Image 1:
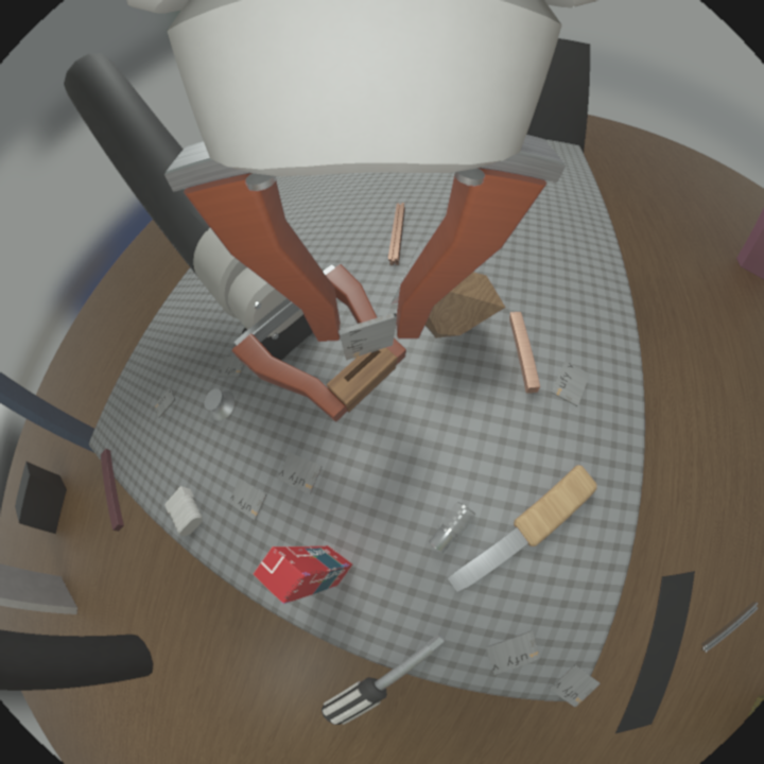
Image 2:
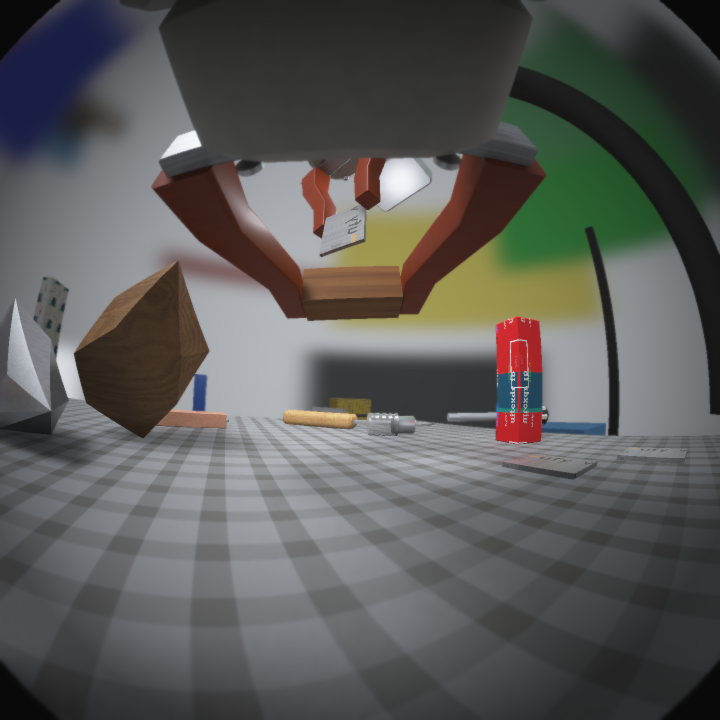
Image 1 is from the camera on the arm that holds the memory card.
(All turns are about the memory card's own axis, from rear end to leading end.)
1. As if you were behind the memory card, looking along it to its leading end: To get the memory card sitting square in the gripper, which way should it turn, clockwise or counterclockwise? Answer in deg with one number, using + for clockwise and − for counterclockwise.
17
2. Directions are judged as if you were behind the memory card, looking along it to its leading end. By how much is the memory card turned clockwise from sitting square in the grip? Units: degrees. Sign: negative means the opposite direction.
-17
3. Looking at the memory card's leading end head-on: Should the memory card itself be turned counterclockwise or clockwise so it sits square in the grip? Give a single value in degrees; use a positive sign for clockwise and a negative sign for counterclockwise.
-17
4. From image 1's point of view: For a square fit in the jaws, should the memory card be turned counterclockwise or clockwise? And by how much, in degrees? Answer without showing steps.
Clockwise, 17 degrees
